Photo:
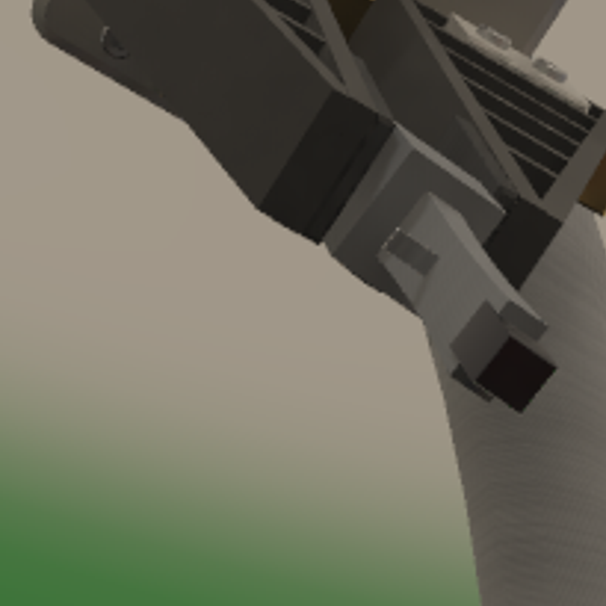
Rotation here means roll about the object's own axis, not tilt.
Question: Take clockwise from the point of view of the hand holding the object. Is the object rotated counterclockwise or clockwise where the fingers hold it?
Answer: Counterclockwise
